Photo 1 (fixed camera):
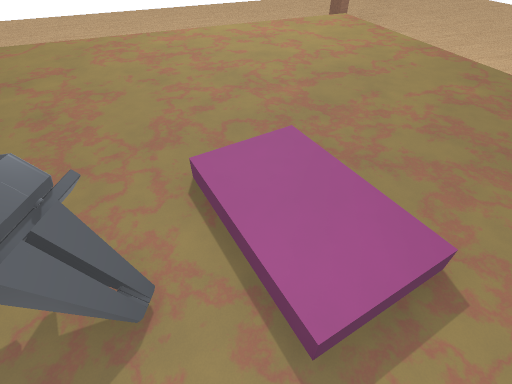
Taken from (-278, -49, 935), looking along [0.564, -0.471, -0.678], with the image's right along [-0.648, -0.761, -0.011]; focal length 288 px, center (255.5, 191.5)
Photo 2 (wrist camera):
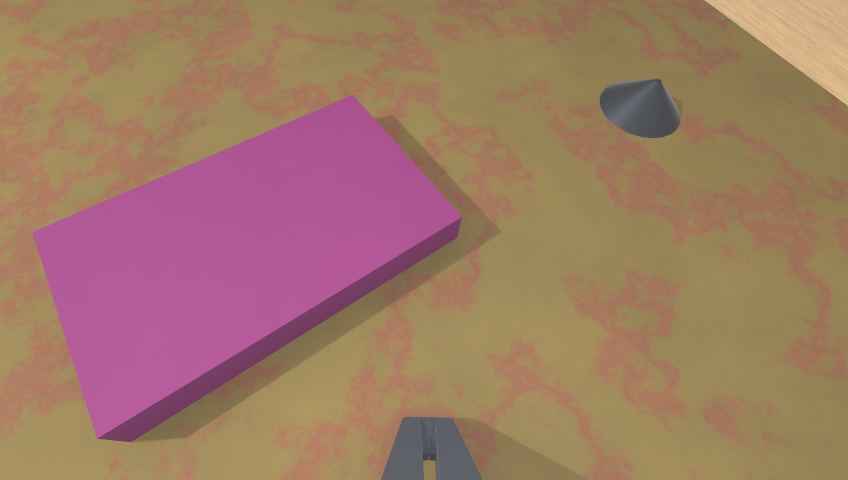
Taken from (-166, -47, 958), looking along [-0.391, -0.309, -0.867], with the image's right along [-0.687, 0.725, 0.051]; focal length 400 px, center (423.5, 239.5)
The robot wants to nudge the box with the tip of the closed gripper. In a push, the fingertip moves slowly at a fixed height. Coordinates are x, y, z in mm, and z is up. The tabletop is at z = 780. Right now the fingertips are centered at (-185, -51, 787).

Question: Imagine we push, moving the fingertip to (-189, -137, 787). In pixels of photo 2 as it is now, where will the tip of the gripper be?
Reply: (298, 272)

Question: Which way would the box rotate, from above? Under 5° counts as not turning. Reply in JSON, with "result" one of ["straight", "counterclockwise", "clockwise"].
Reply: {"result": "straight"}
